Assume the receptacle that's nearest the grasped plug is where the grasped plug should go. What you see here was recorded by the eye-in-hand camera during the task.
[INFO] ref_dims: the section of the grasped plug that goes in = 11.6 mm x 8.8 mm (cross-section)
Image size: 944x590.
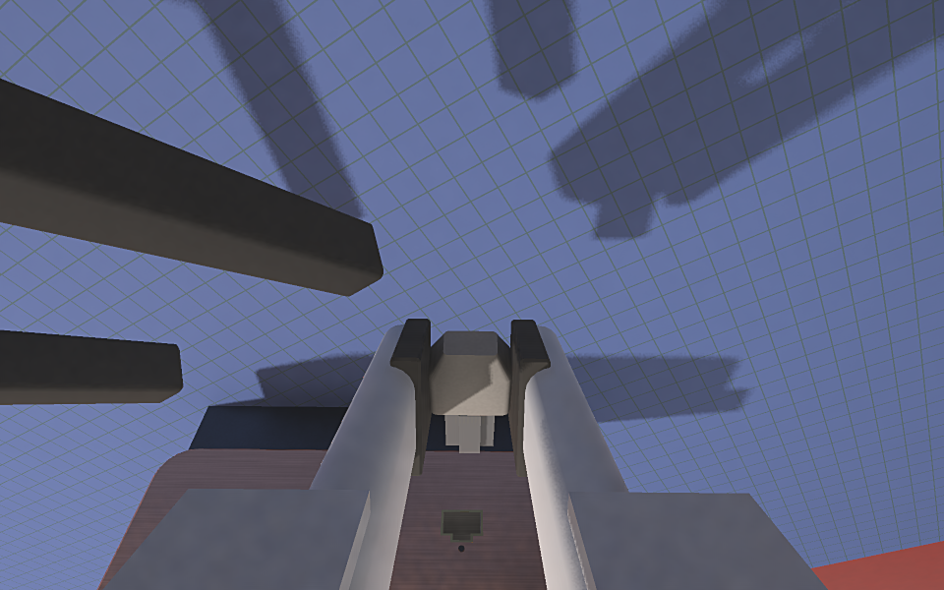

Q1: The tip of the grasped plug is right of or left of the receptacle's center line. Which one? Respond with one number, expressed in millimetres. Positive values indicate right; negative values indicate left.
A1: 2.2

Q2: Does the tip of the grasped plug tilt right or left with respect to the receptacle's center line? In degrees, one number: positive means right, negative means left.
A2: 0

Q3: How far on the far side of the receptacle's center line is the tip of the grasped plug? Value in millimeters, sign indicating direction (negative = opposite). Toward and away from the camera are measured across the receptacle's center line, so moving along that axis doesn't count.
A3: -6.4

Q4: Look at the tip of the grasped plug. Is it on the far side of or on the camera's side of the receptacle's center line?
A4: camera's side

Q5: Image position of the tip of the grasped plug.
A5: [469, 435]

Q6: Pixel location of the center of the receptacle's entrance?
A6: [461, 522]

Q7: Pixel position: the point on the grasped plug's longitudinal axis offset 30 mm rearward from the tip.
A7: [470, 352]

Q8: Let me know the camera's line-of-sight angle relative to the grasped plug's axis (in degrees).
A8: 35°

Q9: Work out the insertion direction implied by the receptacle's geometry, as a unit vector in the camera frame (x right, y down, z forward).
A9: [-0.01, 0.76, 0.65]

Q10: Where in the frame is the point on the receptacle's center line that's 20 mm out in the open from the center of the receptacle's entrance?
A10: [461, 490]

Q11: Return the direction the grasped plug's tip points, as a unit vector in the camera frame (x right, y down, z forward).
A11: [-0.01, 0.76, 0.65]

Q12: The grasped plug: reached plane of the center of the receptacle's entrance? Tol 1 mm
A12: no

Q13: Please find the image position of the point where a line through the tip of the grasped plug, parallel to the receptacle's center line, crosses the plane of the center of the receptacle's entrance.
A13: [468, 542]

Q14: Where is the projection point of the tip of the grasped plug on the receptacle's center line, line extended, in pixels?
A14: [461, 414]

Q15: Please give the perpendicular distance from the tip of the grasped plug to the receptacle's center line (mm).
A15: 6.8 mm
